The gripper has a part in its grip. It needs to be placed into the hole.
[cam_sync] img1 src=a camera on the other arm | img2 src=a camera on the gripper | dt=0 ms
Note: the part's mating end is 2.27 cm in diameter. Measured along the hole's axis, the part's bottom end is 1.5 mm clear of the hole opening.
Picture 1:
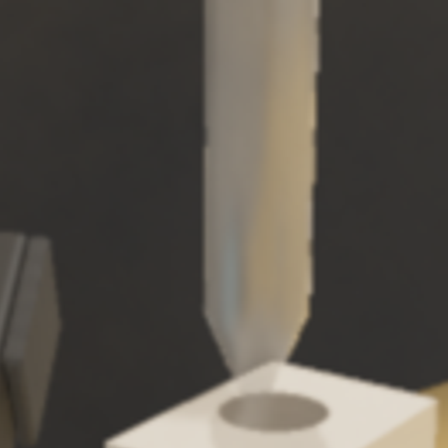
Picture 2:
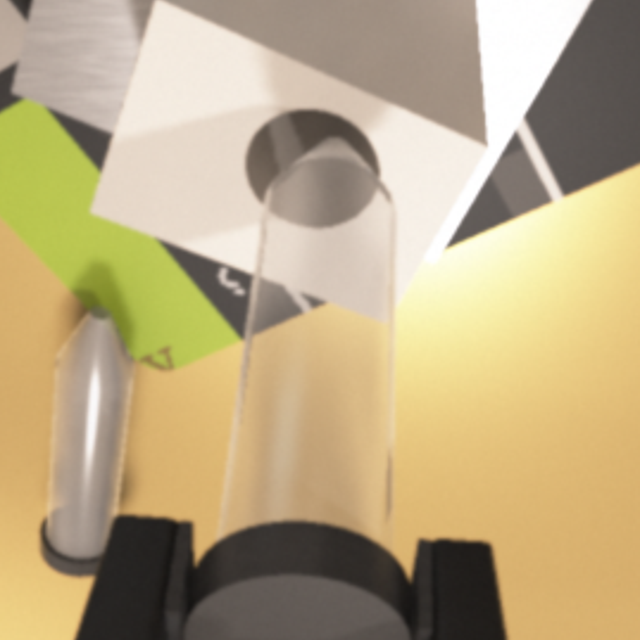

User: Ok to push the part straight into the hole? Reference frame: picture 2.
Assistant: Not yet. Shift the part 4 mm to the left and 6 mm further from the camera. Then slide it straight in.
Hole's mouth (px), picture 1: (274,411)
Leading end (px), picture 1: (254,396)
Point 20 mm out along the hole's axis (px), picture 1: (276,325)
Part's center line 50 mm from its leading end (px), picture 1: (259,178)
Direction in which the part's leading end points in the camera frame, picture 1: [-0.06, 0.96, 0.28]
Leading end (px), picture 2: (335,151)
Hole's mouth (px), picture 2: (312,171)
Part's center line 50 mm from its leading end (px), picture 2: (321,330)
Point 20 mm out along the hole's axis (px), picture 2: (306,235)
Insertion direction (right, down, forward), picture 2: [-0.02, -0.77, 0.64]
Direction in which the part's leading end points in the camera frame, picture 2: [-0.02, -0.77, 0.64]
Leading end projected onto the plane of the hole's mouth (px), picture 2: (335,146)
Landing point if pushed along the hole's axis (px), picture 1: (254,403)
